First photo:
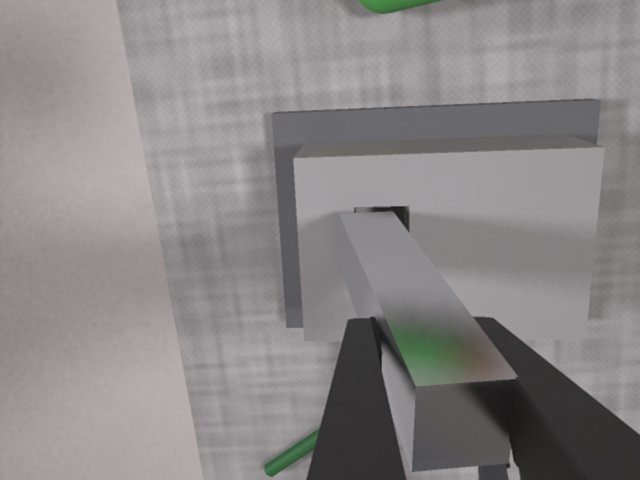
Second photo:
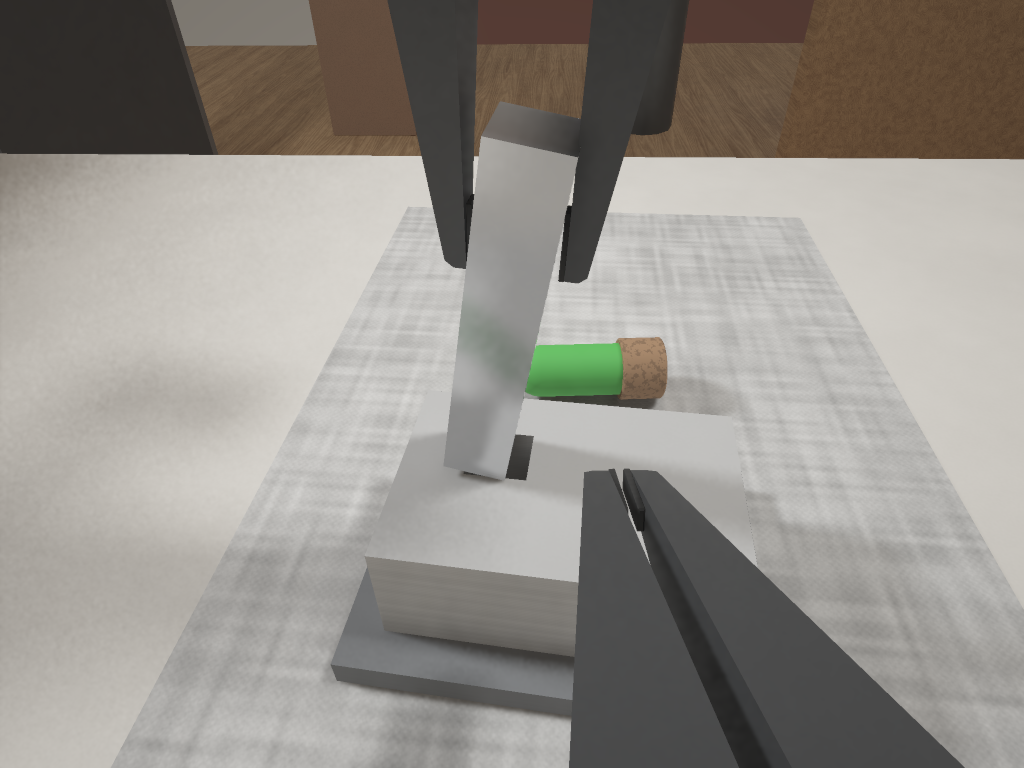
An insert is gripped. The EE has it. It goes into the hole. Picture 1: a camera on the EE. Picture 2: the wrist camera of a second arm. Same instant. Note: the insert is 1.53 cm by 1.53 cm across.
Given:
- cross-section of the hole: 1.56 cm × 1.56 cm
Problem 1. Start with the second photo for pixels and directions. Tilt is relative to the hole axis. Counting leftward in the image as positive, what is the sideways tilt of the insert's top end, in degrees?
-9°

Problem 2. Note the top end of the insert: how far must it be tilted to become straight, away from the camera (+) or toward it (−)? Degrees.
5°

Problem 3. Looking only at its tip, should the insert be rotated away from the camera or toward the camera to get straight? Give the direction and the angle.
Toward the camera, 5°

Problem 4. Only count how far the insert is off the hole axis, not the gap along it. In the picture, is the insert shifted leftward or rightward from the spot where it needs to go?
It's shifted leftward.

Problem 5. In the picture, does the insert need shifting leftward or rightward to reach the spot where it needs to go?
It needs shifting rightward.

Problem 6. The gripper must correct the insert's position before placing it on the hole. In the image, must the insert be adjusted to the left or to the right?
To the right
